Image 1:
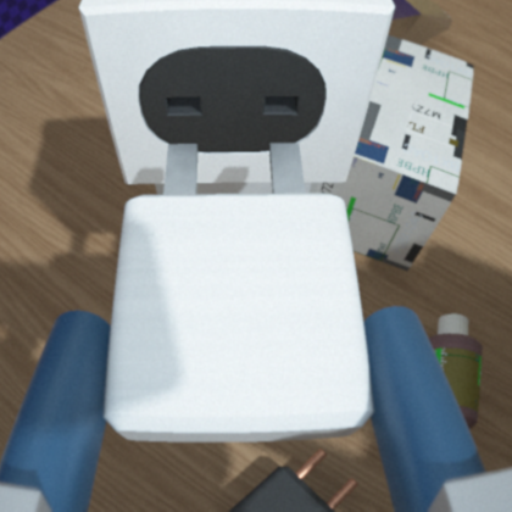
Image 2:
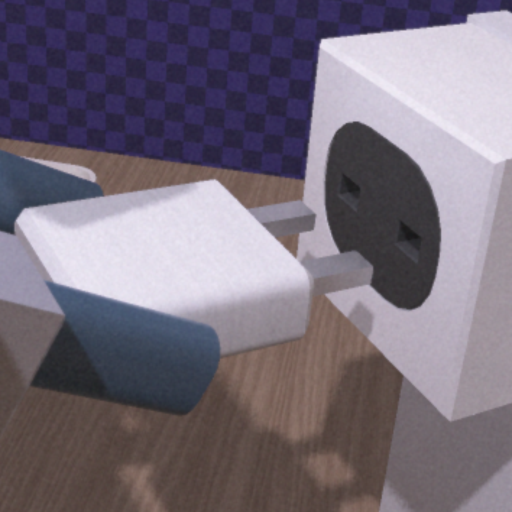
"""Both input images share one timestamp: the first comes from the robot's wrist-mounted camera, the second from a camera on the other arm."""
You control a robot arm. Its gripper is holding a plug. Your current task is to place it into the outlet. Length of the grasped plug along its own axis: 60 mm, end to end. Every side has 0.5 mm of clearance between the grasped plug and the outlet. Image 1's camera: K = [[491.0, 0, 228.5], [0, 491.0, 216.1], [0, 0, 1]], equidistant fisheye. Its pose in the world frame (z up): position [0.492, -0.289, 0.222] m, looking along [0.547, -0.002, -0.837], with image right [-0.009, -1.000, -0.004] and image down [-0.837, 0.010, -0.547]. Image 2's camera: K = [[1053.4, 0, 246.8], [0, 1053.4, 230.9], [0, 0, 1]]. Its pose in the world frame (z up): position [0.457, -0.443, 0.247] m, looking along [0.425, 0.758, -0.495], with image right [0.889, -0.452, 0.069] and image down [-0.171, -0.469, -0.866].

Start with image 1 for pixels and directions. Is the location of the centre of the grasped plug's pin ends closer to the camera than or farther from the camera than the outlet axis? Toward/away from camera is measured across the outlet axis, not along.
Farther

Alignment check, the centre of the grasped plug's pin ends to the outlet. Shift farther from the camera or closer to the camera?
Closer
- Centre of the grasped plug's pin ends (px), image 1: (233, 147)
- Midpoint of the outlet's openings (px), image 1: (232, 105)
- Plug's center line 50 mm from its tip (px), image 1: (238, 376)
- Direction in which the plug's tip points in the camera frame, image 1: [-0.01, -0.83, 0.56]
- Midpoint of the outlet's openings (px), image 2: (376, 215)
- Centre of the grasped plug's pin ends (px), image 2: (336, 239)
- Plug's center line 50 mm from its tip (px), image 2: (101, 284)
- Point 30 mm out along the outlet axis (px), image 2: (245, 241)
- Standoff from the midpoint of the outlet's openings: 9.3 mm
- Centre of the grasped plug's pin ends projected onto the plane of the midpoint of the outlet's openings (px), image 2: (374, 231)
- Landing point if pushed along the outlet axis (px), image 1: (232, 117)
